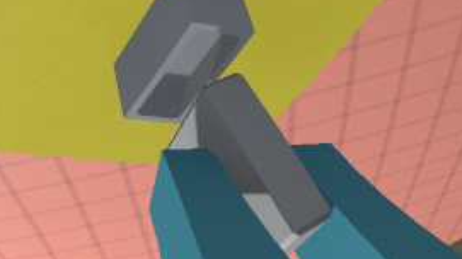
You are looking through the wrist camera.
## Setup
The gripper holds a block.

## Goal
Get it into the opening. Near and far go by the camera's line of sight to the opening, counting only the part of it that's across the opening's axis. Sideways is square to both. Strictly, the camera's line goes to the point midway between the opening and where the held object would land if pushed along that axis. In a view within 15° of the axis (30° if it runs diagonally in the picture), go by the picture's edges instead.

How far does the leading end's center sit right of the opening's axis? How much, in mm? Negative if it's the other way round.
0.2

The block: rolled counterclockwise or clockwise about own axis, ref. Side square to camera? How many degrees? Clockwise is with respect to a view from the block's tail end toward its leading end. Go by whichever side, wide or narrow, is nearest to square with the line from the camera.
clockwise, 33°

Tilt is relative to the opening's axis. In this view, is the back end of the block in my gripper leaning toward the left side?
No

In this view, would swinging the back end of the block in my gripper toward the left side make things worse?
No

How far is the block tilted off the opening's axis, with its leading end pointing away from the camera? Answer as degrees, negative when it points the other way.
-12

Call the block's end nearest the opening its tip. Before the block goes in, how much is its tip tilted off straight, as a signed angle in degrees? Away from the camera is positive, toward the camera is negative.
-12°

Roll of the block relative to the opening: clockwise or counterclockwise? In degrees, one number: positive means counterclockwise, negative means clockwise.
11

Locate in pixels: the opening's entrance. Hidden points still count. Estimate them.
(186, 77)

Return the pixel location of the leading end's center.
(197, 115)

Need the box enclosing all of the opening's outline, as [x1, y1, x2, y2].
[134, 29, 243, 119]

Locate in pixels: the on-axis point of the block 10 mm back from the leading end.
(235, 176)

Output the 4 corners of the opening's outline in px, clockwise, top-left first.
(196, 29), (243, 36), (177, 119), (134, 114)

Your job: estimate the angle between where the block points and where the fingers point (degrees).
35°

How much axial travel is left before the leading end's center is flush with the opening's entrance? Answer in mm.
6.3 mm

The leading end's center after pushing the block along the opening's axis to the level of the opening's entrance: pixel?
(187, 78)
